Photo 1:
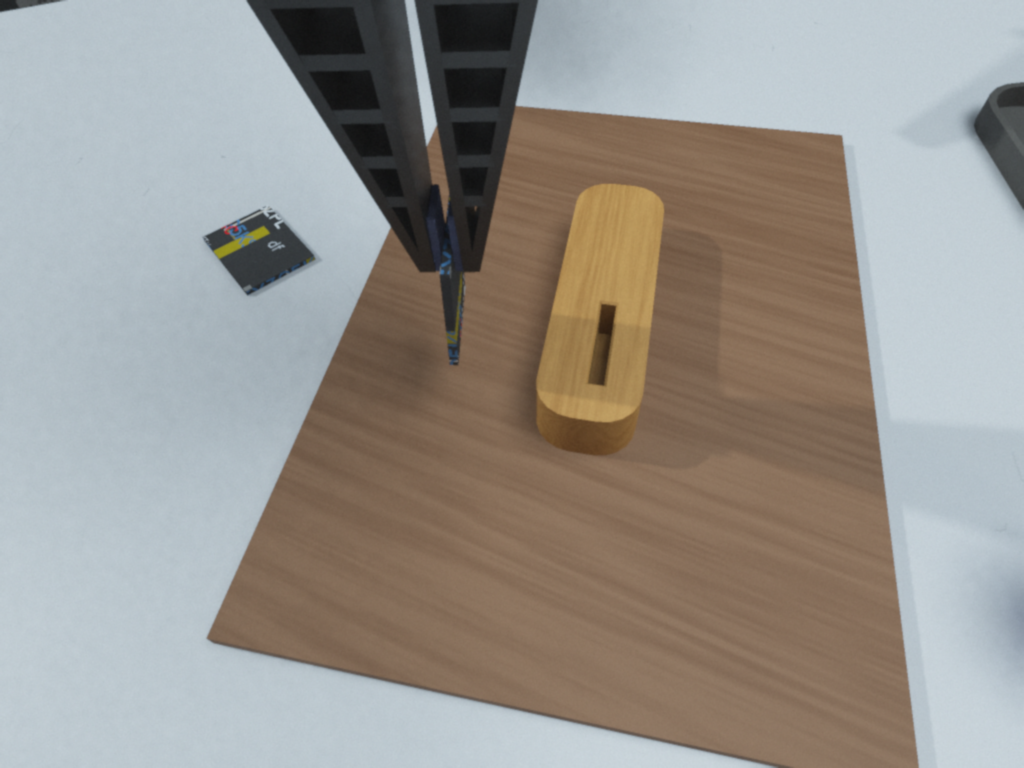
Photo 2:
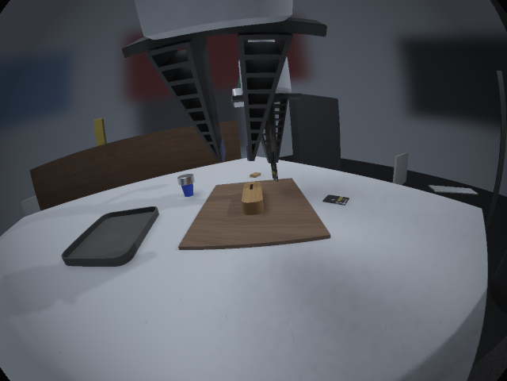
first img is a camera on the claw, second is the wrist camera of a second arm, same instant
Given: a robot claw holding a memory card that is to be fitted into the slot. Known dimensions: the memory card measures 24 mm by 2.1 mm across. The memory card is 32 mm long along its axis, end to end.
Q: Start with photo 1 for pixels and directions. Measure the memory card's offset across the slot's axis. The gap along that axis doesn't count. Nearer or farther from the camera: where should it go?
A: nearer
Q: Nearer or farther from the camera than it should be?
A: farther
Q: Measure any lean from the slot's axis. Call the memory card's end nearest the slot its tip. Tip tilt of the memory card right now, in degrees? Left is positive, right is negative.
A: +3°
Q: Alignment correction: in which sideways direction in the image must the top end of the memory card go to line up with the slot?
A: Left
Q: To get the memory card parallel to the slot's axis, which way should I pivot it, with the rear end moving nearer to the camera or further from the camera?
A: further
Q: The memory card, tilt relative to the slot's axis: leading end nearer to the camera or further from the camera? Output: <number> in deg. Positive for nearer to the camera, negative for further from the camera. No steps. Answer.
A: -2
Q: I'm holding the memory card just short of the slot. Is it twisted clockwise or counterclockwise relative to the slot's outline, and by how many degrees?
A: Counterclockwise, 10 degrees.
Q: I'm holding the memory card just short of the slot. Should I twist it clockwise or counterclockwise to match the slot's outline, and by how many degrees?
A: Clockwise, 10 degrees.
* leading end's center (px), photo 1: (457, 325)
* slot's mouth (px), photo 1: (602, 341)
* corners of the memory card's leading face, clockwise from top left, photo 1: (457, 287), (465, 288), (458, 365), (449, 365)
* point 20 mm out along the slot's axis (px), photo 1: (609, 285)
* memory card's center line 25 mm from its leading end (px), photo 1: (451, 254)
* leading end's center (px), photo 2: (275, 180)
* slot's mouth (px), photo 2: (251, 186)
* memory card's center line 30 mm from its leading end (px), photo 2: (272, 159)
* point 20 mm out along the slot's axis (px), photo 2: (250, 173)
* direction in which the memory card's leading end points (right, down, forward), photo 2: [0.15, 0.95, 0.28]
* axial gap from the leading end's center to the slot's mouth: 5 mm
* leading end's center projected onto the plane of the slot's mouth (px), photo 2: (275, 183)
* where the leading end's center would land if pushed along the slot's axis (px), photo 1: (459, 337)
